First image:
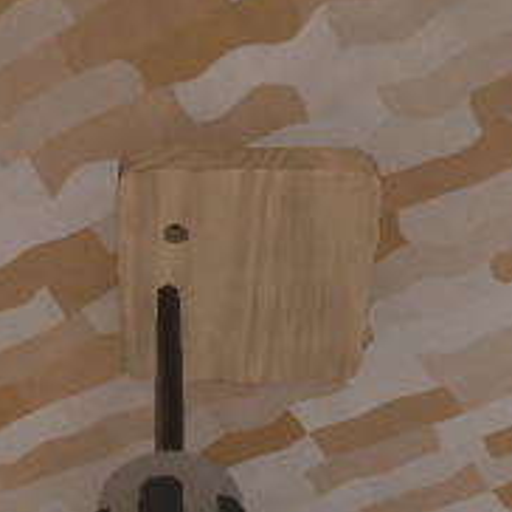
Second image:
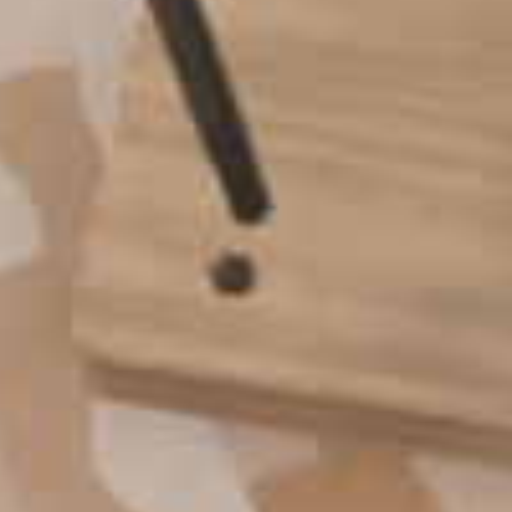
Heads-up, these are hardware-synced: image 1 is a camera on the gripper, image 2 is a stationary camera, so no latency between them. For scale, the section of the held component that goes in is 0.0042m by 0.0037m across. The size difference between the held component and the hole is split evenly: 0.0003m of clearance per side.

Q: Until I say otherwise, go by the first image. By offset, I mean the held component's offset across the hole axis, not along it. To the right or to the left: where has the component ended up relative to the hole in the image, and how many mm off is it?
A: To the left, 1.2 mm

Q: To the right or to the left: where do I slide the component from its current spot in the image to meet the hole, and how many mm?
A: To the right, 1.2 mm

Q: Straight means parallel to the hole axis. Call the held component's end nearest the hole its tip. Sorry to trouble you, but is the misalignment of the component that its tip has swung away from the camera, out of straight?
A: Yes

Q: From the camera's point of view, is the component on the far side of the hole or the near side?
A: The far side
